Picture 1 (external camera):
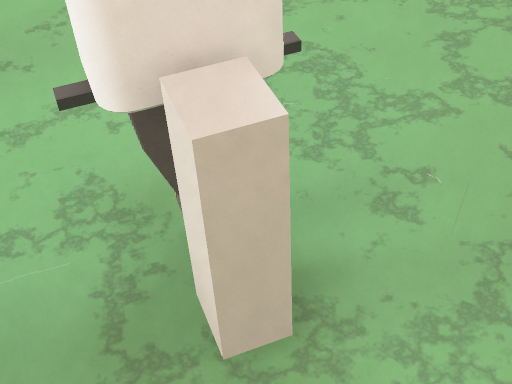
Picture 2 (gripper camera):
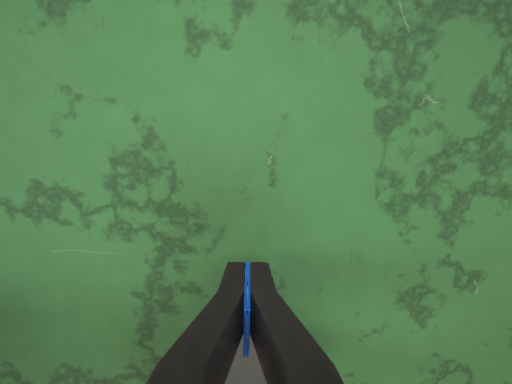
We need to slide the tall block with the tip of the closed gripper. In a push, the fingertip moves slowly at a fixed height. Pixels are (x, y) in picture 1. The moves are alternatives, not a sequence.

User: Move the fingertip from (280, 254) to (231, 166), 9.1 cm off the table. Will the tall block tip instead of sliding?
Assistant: Yes

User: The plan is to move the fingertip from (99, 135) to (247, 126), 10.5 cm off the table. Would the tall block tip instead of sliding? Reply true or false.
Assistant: true
